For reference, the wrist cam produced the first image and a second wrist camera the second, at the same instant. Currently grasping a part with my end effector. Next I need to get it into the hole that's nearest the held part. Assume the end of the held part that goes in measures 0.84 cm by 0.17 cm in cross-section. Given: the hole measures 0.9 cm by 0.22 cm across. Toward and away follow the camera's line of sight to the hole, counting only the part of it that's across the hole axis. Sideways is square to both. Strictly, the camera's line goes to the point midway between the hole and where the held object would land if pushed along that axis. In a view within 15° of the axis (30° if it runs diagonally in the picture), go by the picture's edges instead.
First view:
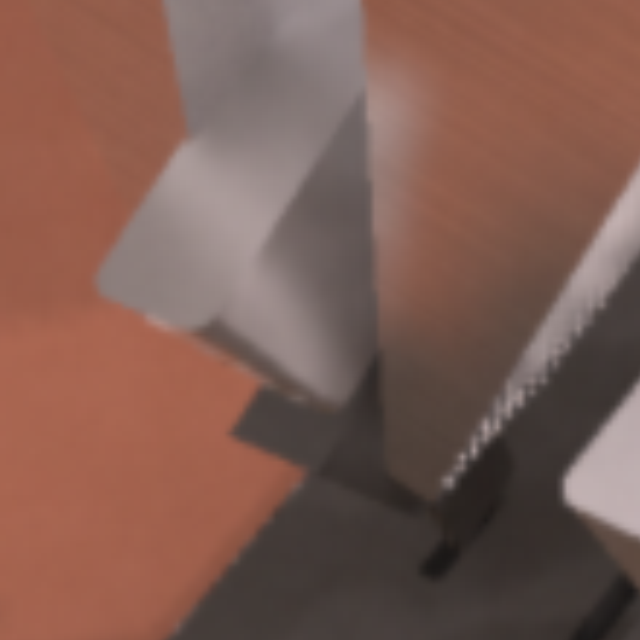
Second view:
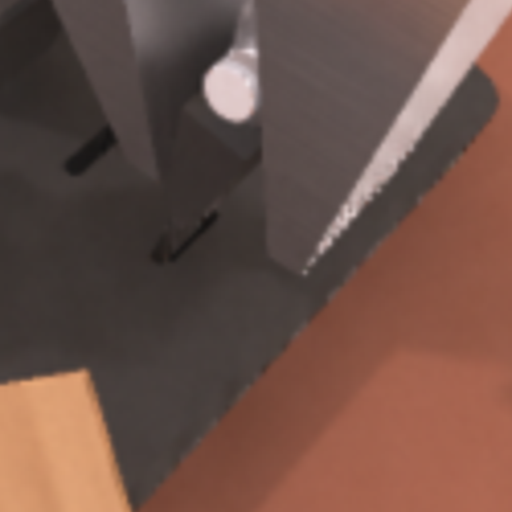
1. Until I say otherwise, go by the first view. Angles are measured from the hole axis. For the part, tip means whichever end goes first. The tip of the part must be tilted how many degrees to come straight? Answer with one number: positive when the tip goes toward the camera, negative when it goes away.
+6°

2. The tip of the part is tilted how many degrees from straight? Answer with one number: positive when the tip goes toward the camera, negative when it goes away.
-6°

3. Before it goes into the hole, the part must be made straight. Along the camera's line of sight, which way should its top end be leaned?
Away from the camera

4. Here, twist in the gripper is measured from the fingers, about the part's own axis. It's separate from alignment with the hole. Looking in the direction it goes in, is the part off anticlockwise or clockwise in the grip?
anticlockwise

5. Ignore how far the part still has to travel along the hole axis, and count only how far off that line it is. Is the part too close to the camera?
No.

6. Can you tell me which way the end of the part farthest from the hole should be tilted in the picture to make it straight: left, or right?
Right

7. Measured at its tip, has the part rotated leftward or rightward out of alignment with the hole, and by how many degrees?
Rightward, 8°

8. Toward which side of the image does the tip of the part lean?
Right

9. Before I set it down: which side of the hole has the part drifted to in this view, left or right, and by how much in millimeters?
Right, 2 millimeters

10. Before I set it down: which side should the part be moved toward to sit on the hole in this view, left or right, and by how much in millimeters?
Left, 2 millimeters

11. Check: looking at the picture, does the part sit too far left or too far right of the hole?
Too far right
